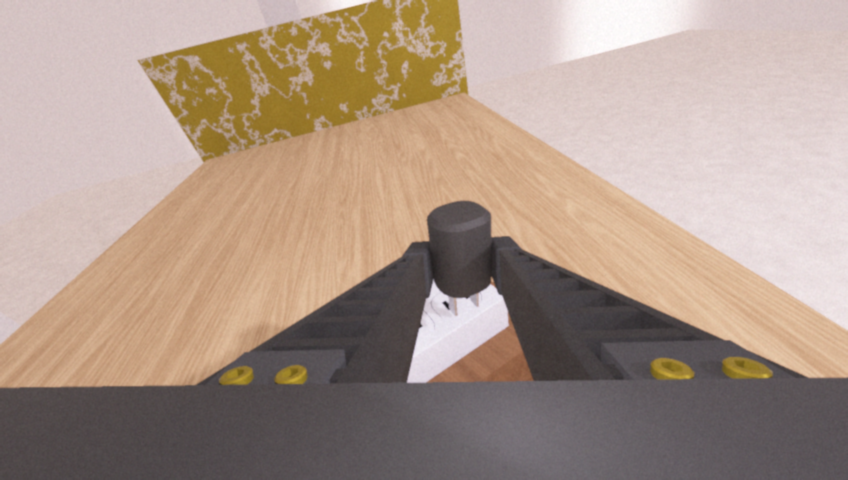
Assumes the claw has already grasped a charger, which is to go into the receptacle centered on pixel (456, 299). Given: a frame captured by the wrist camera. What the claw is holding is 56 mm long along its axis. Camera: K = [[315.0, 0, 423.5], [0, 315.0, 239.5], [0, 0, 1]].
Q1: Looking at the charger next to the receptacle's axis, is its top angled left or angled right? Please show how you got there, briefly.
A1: Bottom at (464, 308)
50 mm back along its center line: (458, 223)
If it were straight, that would be at (449, 230)
The difference has a component of 10.8 px right
At about 2.32 px/mm, that's 10.8 / 2.32 = 4.7 mm
Its top leans asin(4.7 / 50) = 5° that way, so its bottom points left
Answer: right
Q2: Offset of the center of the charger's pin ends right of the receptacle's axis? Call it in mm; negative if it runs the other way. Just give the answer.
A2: 3.5
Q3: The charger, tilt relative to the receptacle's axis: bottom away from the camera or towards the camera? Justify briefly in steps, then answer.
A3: If it were straight, the charger would be seen about 41° from end-on
It's seen about 47° from end-on
Its top leans 47 - 41 = 6° away from the camera, so its bottom points towards the camera
Answer: towards
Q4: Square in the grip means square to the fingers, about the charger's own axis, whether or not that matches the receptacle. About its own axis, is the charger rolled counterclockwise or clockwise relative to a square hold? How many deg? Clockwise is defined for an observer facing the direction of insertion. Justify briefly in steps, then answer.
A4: Across its bottom, its midline runs from (452, 313) to (475, 303)
Square in the fingers, that would run from (450, 308) to (478, 307)
So it's rolled about 28° counterclockwise
Answer: 28° counterclockwise
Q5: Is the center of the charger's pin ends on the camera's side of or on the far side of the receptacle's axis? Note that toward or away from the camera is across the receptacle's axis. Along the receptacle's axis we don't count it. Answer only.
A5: camera's side
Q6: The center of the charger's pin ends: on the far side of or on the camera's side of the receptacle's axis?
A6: camera's side
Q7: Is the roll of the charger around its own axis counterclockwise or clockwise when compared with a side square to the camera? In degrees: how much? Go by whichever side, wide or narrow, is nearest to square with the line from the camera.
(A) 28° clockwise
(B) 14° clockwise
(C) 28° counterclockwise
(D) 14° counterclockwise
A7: C
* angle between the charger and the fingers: 69°
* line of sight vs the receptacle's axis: 43°
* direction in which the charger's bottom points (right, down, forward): [0.11, 0.85, 0.51]
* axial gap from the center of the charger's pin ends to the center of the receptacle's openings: 11.1 mm
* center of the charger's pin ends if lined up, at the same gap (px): (453, 286)
